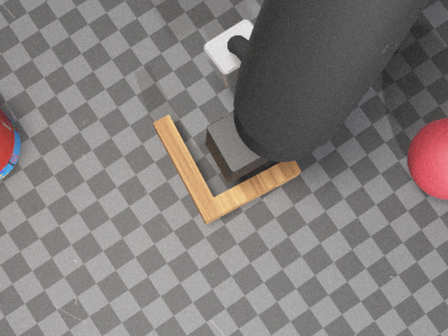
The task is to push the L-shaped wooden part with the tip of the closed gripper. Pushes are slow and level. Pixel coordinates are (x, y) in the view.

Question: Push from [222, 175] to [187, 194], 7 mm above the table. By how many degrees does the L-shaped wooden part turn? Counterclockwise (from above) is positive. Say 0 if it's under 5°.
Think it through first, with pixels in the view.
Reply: In the view, it goes mostly left.
The center of mass is at [217, 177].
The push's line passes through the center of mass.
Pushing left, through the center of mass, slides it with almost no turn.
Answer: 0
